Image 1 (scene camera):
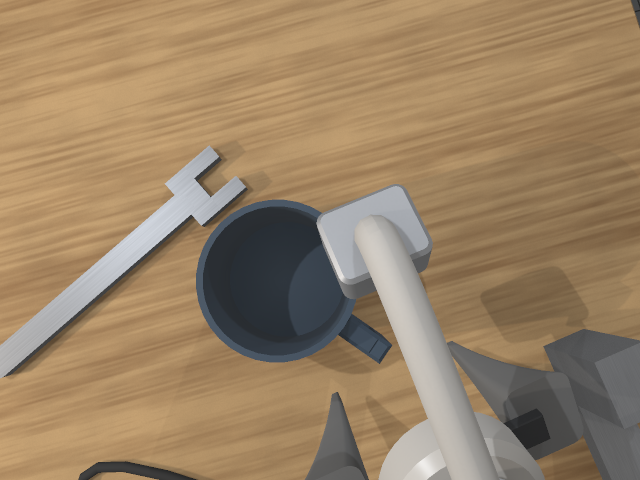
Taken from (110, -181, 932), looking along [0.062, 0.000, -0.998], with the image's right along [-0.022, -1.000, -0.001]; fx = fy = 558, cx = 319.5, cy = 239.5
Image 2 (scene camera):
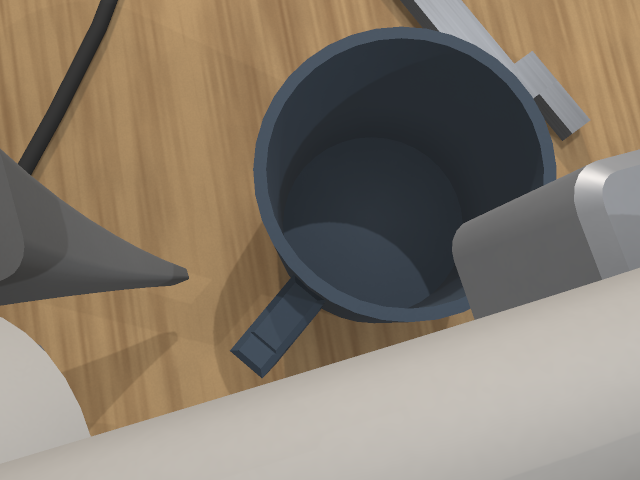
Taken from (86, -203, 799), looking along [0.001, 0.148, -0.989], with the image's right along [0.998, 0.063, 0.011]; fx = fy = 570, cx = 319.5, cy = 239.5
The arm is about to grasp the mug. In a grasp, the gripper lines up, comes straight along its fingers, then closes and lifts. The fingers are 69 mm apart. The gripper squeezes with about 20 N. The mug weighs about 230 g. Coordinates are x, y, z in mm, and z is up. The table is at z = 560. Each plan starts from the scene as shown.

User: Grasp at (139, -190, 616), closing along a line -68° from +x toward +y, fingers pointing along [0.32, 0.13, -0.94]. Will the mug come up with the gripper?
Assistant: Yes

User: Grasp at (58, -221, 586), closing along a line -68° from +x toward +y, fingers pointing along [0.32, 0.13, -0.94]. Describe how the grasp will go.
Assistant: The fingers miss it, and close on air.

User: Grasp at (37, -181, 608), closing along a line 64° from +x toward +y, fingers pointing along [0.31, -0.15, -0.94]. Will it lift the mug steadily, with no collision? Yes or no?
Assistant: No

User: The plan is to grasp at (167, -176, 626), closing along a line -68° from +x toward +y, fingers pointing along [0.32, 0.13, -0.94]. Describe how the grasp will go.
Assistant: A finger hits the mug on the way in.

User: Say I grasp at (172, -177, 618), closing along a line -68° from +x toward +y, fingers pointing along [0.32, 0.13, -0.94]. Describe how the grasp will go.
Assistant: A finger hits the mug on the way in.
